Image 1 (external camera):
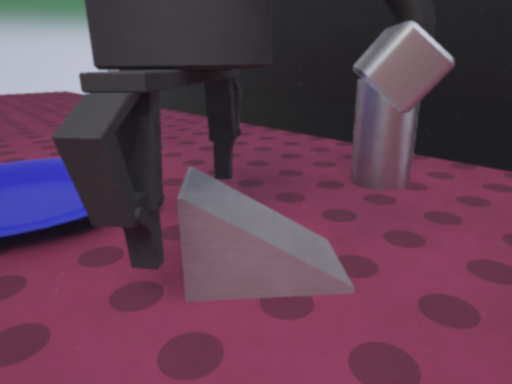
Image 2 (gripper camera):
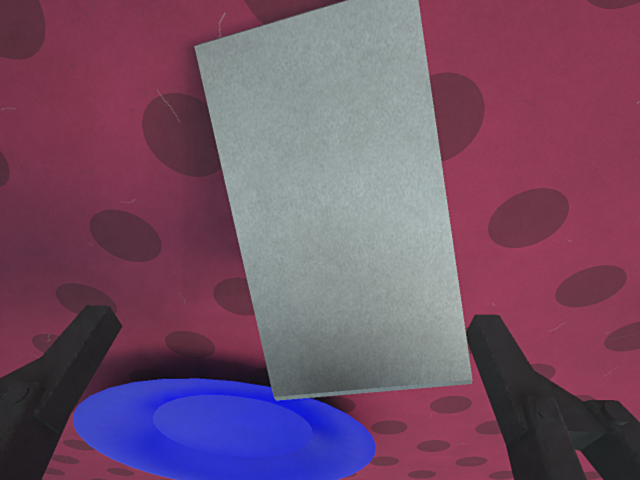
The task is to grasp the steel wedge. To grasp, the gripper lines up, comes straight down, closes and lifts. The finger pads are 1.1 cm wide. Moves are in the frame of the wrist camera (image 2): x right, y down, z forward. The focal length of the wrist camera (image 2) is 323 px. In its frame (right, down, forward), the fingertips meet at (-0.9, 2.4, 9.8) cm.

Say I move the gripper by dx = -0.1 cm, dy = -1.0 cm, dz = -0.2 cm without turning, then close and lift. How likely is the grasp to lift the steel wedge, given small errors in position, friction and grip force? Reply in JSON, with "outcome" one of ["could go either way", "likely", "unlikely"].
{"outcome": "likely"}
